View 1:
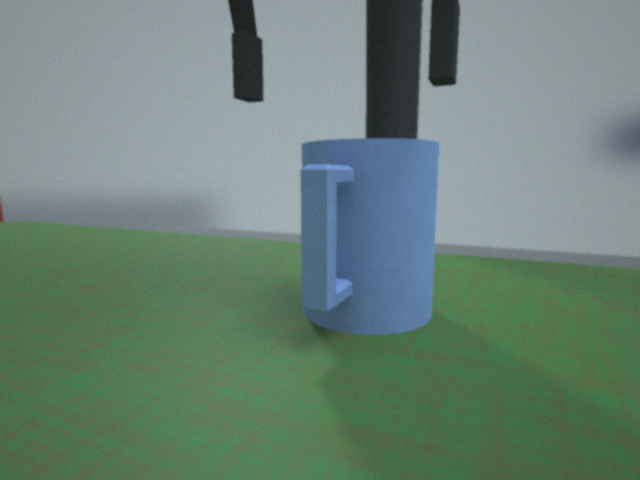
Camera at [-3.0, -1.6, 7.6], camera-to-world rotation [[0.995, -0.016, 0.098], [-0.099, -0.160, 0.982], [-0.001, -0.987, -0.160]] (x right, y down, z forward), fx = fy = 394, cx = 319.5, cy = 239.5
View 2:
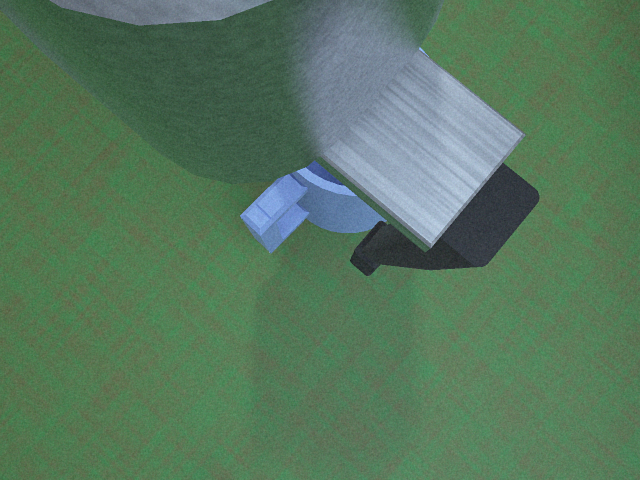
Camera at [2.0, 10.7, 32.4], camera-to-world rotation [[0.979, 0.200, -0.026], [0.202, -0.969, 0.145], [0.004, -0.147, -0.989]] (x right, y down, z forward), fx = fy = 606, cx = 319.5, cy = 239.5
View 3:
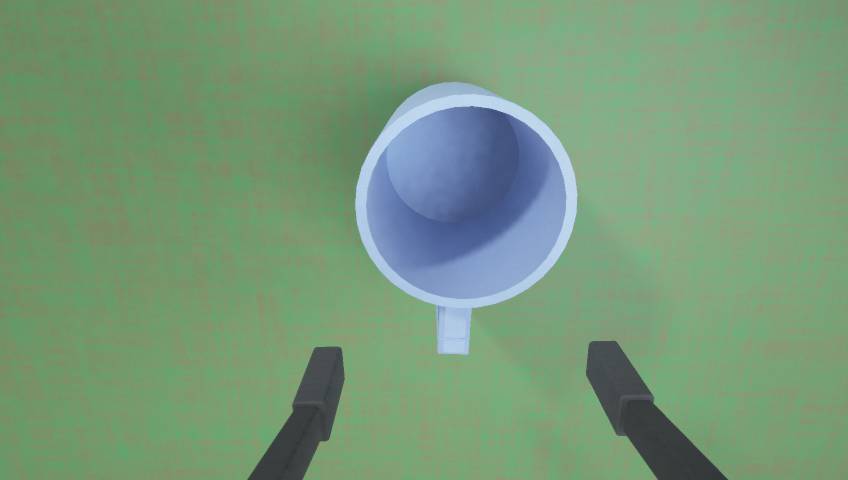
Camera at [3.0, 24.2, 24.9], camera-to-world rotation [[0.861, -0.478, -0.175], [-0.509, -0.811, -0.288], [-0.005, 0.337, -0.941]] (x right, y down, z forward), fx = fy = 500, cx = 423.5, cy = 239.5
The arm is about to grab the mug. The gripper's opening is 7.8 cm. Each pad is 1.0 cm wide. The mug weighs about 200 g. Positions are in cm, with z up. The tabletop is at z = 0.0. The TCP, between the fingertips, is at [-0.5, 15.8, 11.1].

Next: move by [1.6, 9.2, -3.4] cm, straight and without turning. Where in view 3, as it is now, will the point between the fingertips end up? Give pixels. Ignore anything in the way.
[363, 72]

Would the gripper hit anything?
Yes.
